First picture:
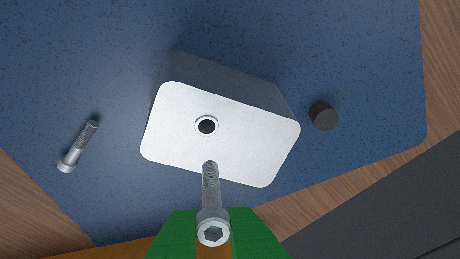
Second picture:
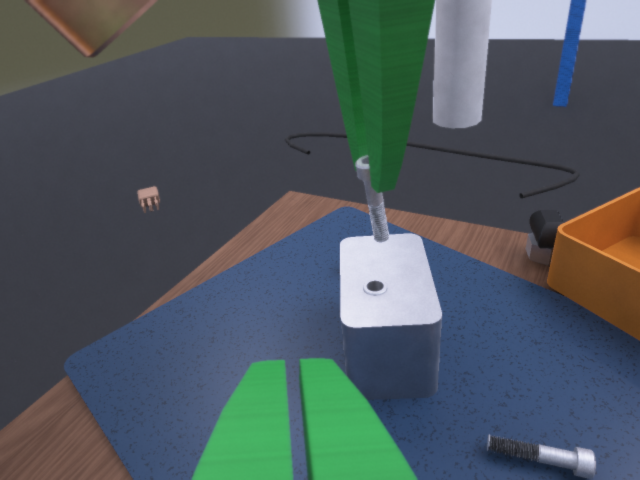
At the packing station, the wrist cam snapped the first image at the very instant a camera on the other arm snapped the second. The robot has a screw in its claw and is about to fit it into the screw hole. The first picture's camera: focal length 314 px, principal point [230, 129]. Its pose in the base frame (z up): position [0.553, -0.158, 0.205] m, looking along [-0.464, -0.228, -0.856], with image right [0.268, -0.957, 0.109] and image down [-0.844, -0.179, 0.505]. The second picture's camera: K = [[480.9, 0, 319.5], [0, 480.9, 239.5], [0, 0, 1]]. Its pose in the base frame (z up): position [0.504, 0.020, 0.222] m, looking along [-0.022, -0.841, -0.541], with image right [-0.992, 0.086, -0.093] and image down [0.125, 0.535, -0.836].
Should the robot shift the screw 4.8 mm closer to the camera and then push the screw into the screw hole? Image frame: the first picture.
Not yet. Tilt the screw's tail end 8° farther from the camera, pivoting on its tip. Then make that move, and slide it straight in.

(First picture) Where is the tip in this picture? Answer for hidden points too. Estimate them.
[209, 167]

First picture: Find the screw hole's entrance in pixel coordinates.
[206, 126]

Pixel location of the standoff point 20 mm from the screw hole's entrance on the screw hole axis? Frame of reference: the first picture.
[208, 147]

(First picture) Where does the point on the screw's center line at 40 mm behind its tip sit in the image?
[212, 223]

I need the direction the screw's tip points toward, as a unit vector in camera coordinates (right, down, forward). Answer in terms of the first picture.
[-0.08, -0.38, 0.92]

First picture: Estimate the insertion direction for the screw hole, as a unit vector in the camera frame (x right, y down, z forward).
[-0.11, -0.51, 0.86]

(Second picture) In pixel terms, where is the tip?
[381, 238]

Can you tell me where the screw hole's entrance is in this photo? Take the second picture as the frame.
[375, 286]

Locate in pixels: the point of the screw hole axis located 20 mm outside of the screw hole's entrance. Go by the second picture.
[373, 256]

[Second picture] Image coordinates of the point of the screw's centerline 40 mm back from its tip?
[370, 170]

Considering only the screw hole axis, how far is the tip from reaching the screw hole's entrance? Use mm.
29.8 mm

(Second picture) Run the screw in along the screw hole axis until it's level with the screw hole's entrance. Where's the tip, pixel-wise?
[383, 283]

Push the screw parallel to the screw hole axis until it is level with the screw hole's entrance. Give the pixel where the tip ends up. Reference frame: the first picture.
[207, 134]
